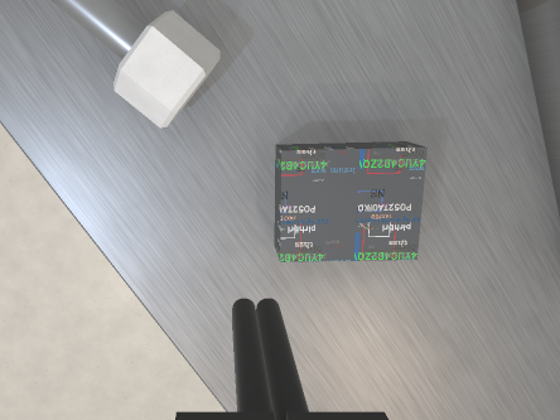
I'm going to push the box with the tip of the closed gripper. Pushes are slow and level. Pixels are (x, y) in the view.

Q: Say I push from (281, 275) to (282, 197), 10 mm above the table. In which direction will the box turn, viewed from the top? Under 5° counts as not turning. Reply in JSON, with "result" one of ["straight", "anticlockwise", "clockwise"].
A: {"result": "clockwise"}
